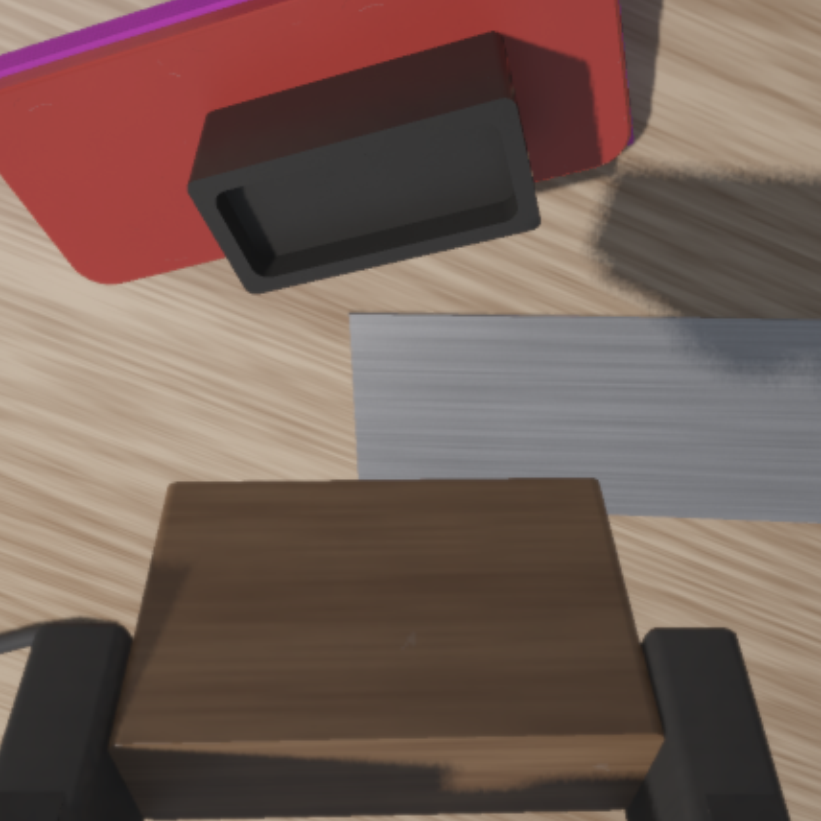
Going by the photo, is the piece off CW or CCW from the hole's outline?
It's off 17.5° CW.

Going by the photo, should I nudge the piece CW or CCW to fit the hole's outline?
Nudge it 17.5° CCW.

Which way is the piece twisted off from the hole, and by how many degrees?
Clockwise, 17.5°

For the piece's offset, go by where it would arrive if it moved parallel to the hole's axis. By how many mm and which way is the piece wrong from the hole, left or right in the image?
3.1 mm right

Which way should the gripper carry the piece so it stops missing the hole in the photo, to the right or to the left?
It should carry it to the left.

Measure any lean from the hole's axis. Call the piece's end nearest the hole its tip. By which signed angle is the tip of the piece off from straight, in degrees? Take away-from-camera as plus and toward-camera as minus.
+5.4°

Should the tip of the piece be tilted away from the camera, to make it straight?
No

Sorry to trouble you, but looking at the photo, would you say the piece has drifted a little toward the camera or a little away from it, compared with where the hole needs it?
toward

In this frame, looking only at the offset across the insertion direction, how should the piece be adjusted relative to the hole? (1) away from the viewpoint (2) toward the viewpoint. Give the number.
1

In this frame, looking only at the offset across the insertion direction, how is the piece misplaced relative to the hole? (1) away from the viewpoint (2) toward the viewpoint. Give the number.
2
